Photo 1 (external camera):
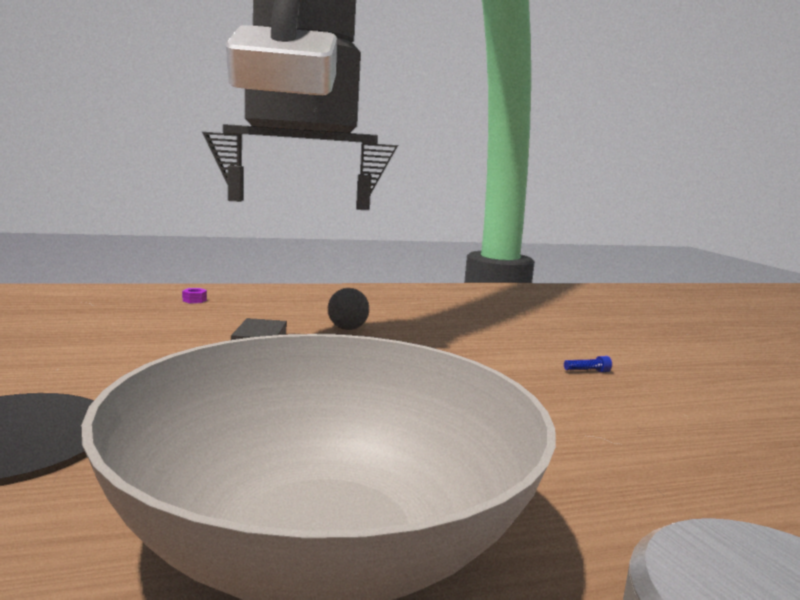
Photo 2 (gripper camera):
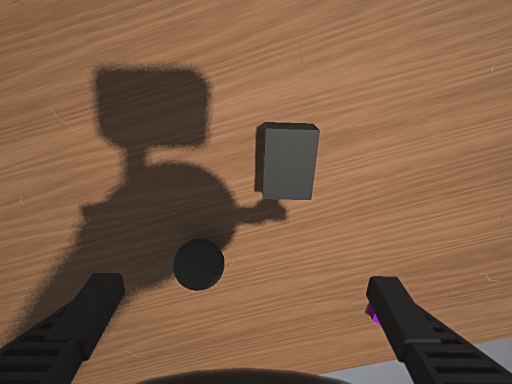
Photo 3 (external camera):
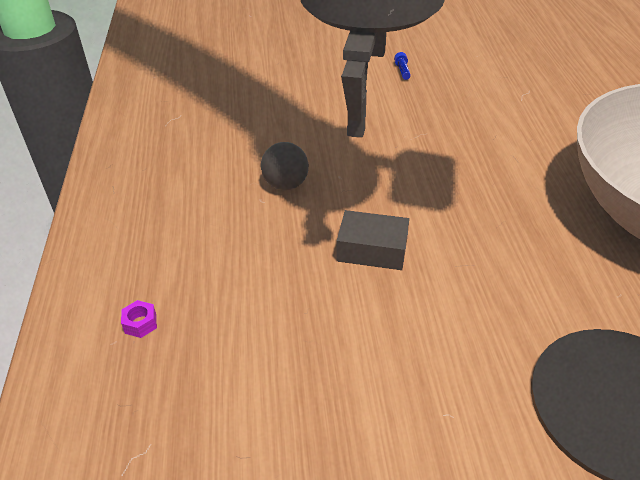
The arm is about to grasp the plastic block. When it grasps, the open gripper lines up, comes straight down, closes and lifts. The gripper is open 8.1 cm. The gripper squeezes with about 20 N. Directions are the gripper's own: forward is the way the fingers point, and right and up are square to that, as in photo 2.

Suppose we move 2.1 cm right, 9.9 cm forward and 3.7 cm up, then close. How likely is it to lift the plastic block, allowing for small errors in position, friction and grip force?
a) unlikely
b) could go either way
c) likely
a

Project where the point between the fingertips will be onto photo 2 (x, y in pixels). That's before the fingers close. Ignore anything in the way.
(286, 119)

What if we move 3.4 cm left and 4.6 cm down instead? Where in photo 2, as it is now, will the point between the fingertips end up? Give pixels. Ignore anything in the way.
(159, 373)

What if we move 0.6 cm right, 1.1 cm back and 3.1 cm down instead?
(261, 377)

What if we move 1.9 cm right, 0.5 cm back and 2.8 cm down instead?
(297, 354)

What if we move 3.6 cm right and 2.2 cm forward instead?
(335, 247)

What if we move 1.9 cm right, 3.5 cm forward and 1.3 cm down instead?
(289, 254)

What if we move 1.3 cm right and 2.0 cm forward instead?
(279, 249)

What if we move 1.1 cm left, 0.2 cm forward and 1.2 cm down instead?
(215, 305)

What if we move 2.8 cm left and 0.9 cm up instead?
(160, 260)
